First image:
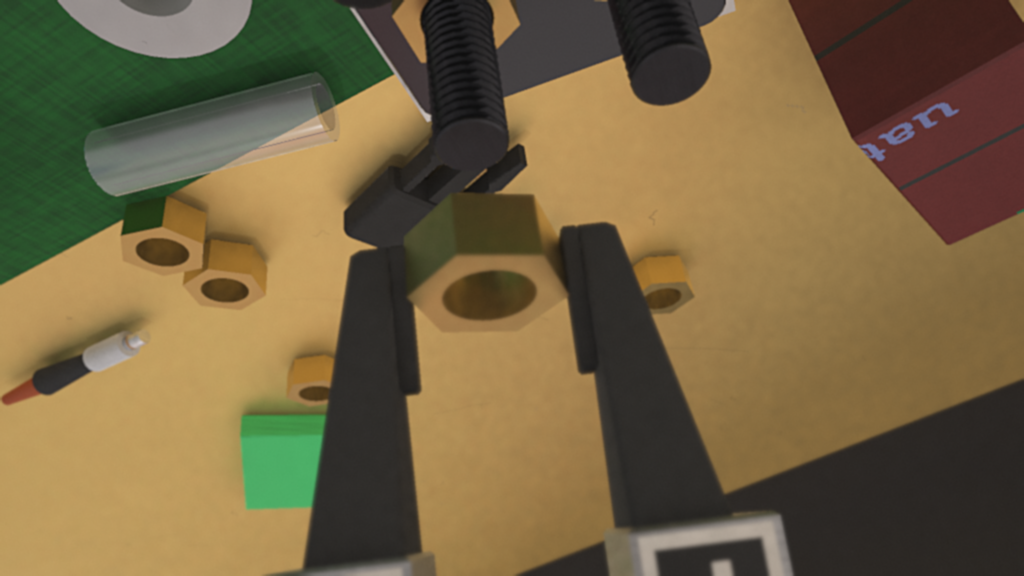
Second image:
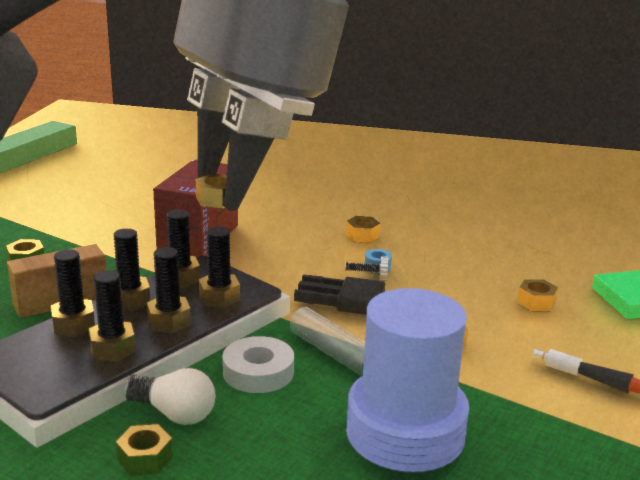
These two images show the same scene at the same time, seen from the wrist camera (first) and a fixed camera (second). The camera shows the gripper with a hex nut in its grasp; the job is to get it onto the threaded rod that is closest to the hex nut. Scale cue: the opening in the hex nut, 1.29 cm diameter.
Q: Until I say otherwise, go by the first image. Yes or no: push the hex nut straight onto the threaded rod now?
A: Yes. It's lined up and straight, so slide it straight on.
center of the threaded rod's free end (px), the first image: [472, 147]
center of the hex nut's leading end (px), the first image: [482, 235]
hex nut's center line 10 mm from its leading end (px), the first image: [489, 295]
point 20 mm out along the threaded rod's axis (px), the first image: [484, 254]
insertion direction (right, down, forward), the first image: [-0.11, -0.84, 0.52]
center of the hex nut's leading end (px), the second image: [217, 200]
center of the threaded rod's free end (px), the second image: [218, 230]
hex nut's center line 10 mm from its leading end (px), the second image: [217, 181]
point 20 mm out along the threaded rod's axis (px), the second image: [217, 194]
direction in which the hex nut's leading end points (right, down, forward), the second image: [-0.03, 0.91, 0.42]
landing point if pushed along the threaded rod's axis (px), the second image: [218, 230]
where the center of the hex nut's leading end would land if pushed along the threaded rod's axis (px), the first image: [472, 147]
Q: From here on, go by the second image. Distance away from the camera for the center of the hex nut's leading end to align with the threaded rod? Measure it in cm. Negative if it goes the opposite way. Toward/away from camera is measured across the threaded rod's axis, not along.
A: 0.00
